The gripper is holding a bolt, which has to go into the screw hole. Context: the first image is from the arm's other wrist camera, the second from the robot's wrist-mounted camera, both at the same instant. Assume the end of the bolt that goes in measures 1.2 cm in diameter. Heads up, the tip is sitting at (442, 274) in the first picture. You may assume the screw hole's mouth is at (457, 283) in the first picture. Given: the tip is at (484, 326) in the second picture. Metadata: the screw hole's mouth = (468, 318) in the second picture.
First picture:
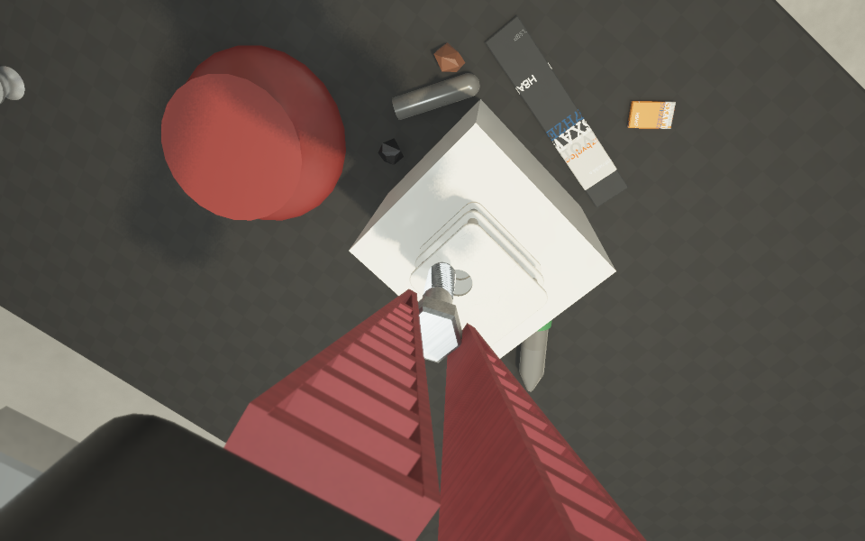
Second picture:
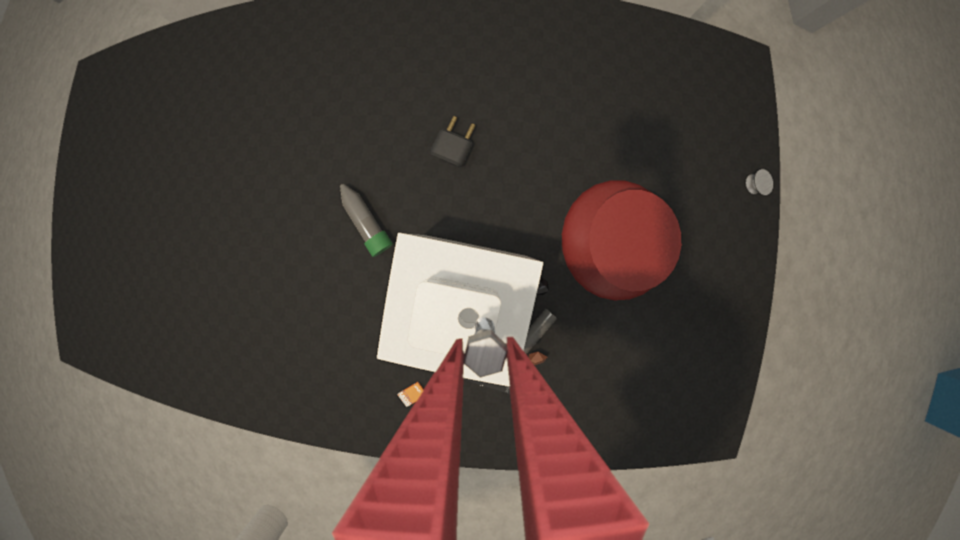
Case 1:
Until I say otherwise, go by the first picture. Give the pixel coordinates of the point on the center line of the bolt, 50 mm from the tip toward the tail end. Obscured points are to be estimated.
(431, 331)
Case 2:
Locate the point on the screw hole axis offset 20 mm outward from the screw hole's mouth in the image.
(454, 304)
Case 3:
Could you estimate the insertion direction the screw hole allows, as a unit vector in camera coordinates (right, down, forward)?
[0.11, -0.41, 0.91]
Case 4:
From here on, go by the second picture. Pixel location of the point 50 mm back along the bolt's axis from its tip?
(485, 355)
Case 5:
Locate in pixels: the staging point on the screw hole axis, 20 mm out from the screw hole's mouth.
(467, 325)
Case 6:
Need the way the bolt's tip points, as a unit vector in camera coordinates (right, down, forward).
[0.00, -0.12, 0.99]
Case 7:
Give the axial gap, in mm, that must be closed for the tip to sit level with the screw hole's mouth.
8.4 mm
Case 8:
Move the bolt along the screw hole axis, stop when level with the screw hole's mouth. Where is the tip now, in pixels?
(484, 323)
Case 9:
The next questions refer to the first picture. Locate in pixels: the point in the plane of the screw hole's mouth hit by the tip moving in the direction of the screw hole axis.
(443, 266)
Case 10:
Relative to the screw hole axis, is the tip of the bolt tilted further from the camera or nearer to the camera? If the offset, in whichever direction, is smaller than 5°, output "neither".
neither
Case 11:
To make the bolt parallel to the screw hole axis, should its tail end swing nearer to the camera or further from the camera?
Further
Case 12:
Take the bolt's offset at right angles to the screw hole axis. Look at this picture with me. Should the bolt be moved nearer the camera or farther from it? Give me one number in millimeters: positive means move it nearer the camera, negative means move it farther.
-6.9 mm
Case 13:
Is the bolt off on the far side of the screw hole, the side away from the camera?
No
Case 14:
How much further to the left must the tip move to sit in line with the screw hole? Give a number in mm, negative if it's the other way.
-7.3
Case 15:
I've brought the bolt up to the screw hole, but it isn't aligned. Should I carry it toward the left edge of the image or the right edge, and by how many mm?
The right edge, 7.3 mm
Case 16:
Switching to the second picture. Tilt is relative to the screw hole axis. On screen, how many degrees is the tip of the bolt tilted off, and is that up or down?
2°, up
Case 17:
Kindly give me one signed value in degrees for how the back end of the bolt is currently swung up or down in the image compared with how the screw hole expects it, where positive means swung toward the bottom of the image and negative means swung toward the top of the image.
+2°
